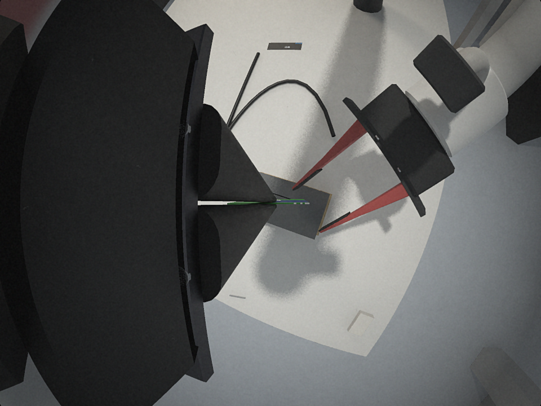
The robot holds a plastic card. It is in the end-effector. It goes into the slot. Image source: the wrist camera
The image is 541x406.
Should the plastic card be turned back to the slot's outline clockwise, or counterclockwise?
clockwise

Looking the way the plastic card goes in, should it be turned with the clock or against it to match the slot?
With it

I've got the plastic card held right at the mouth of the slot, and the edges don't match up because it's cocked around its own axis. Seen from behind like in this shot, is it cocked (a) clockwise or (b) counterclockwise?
b

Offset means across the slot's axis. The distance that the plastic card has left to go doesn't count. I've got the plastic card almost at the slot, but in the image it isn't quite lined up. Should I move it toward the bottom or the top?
top

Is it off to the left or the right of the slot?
right

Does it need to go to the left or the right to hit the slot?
left

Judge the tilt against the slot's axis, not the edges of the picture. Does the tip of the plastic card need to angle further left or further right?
Further right

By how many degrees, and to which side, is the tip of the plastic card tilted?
9° to the left

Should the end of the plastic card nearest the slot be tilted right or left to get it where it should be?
right

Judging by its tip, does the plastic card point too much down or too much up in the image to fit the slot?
up
